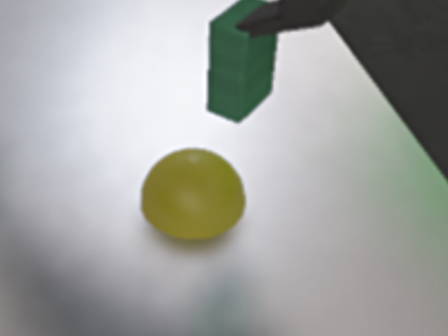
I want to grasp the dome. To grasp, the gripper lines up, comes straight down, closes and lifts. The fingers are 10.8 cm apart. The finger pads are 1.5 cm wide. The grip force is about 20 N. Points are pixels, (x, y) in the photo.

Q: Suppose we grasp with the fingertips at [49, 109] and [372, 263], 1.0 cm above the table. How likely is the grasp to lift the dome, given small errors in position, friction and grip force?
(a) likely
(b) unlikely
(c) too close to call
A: b
